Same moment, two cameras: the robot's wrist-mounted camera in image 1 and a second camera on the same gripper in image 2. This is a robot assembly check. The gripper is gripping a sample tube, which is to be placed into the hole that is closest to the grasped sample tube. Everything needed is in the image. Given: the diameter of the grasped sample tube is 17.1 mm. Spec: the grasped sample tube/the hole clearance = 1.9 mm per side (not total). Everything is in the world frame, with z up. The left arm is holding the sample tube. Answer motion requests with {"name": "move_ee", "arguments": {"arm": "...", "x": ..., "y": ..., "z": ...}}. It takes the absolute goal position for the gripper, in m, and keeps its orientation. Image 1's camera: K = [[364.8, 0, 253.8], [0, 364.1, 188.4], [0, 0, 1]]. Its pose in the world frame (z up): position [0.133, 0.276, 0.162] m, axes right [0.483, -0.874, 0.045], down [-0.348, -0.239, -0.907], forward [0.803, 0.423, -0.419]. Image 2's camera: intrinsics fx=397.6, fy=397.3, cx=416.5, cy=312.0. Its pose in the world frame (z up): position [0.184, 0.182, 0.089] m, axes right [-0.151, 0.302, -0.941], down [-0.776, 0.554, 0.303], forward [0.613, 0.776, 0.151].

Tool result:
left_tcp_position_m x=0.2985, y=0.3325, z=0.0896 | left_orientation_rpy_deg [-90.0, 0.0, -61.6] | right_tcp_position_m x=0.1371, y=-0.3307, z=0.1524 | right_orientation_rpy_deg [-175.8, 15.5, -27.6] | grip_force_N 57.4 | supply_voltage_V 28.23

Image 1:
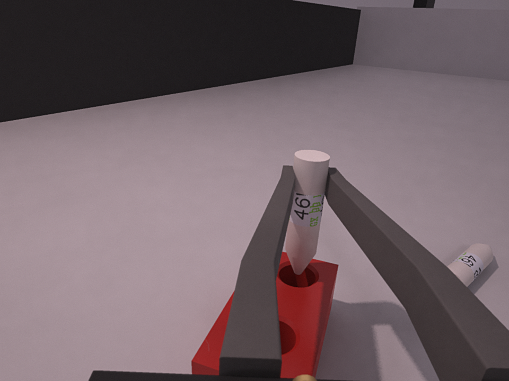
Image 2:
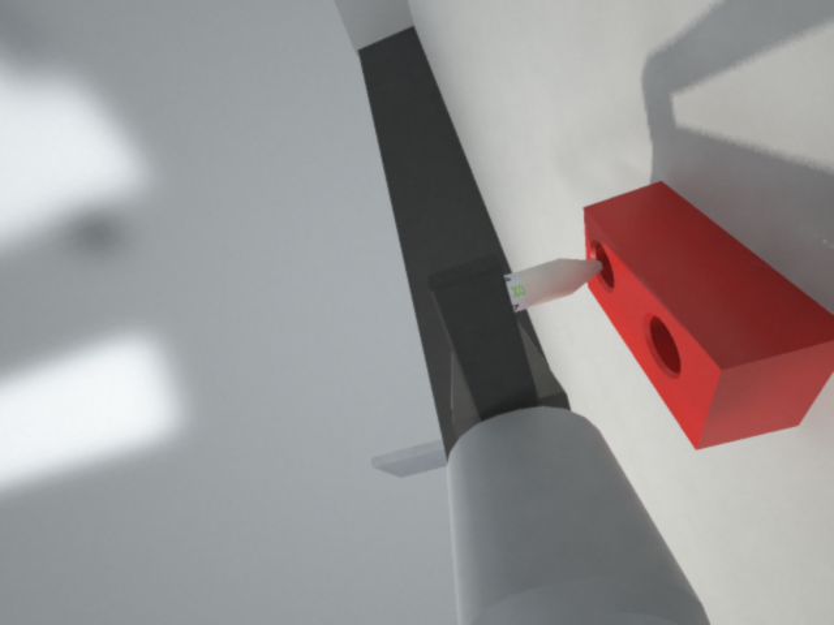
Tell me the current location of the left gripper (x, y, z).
x=0.2985, y=0.3325, z=0.0896

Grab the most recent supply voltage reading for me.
28.23 V

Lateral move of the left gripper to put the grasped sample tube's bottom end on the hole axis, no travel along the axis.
{"name": "move_ee", "arguments": {"arm": "left", "x": 0.2976, "y": 0.3324, "z": 0.0896}}

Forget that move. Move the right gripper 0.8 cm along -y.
{"name": "move_ee", "arguments": {"arm": "right", "x": 0.1371, "y": -0.3387, "z": 0.1524}}
